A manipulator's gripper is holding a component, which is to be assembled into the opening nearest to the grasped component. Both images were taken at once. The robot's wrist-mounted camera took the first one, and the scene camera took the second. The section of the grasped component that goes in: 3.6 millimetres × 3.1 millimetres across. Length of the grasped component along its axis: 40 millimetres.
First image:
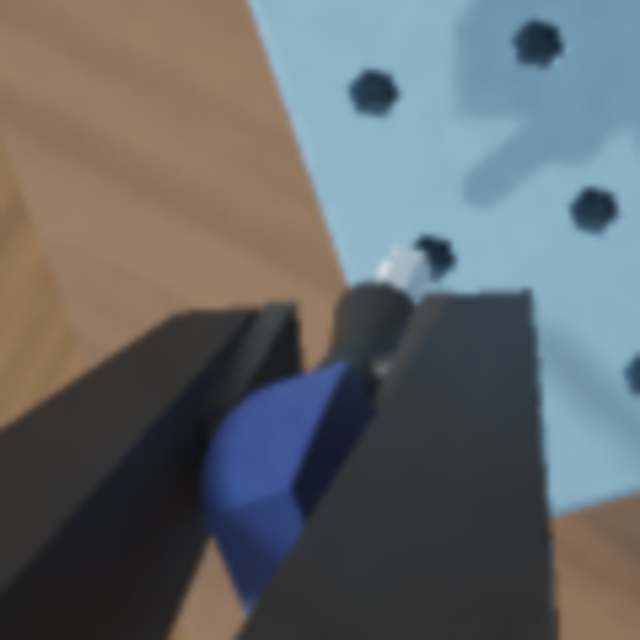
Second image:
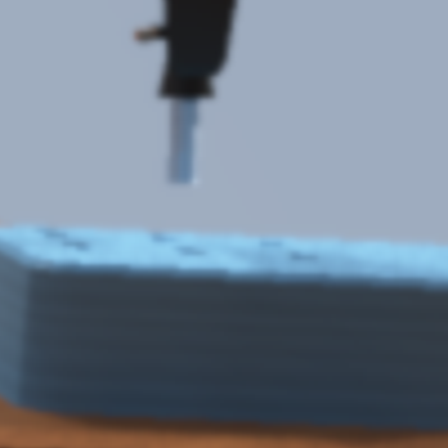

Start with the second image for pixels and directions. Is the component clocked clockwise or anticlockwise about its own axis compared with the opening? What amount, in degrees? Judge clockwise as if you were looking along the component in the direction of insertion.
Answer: Hard to tell from this view: somewhere between 4° clockwise and 24° anticlockwise. A closer look or another angle would help.
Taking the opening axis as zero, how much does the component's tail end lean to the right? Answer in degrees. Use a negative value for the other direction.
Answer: -3
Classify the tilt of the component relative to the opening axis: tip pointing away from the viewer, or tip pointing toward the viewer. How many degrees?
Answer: Away, 2°
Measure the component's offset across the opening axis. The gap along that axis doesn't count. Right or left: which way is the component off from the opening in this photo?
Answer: It's off to the right.
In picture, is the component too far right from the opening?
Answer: Yes
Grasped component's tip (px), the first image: (407,267)
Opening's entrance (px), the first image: (431,259)
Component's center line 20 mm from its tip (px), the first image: (347,391)
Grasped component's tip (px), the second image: (182,182)
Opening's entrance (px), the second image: (161,237)
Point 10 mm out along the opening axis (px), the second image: (169,154)
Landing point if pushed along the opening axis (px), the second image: (177,238)
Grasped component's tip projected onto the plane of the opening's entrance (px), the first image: (428,235)
